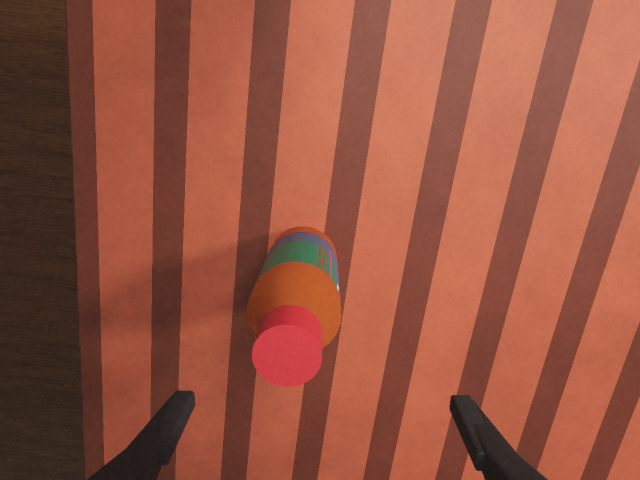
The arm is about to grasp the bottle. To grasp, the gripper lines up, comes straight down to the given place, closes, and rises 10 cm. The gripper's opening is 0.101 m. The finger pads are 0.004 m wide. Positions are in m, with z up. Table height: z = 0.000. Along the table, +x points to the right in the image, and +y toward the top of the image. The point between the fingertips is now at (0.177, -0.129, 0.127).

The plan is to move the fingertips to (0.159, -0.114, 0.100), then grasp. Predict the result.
It's held firmly, and lifts cleanly.

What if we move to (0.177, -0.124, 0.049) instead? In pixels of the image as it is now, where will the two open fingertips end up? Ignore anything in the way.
(235, 302) and (410, 304)

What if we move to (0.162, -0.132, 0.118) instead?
(166, 390) and (407, 394)

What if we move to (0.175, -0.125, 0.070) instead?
(223, 321) and (414, 324)

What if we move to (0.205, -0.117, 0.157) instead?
(249, 427) and (569, 433)

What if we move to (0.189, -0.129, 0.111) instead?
(233, 374) and (466, 378)

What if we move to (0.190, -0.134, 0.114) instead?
(235, 390) and (470, 394)
